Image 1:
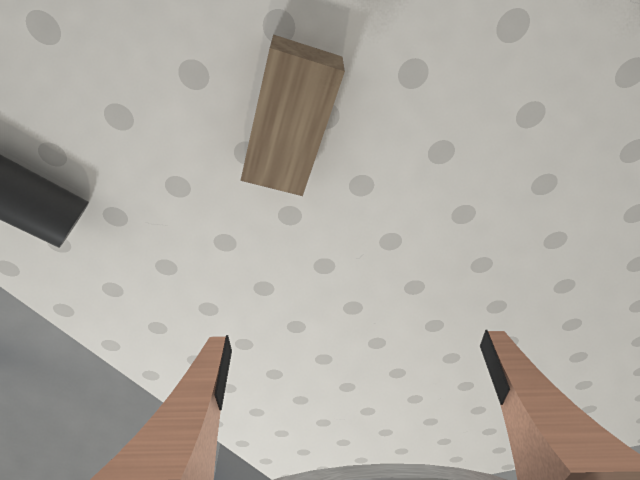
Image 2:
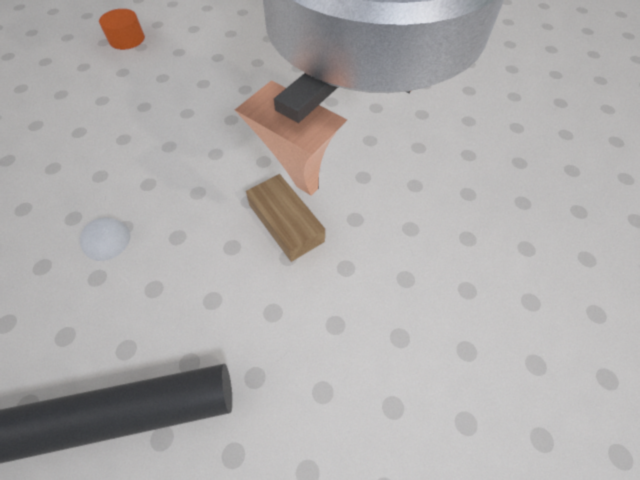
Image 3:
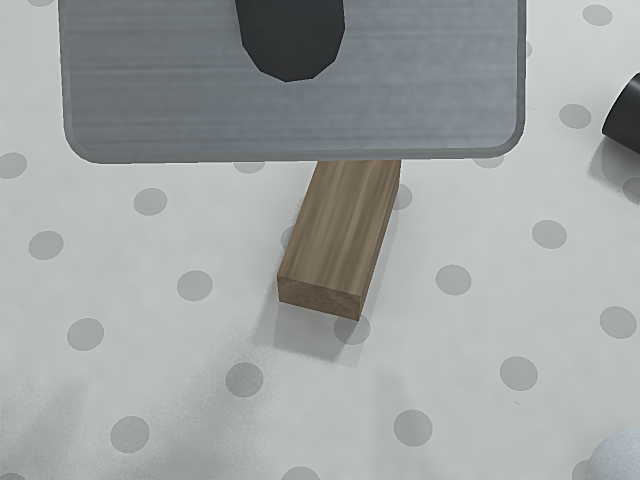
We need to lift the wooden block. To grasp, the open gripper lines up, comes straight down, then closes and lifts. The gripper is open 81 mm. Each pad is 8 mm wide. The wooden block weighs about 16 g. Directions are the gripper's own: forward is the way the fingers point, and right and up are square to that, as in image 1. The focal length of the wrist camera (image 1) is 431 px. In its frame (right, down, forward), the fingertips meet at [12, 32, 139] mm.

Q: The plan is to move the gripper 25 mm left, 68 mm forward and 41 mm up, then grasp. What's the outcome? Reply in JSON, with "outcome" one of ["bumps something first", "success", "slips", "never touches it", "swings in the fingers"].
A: {"outcome": "never touches it"}

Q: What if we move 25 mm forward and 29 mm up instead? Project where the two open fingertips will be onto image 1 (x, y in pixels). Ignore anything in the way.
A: [228, 223] and [479, 217]

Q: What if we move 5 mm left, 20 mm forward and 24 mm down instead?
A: [234, 339] and [441, 335]
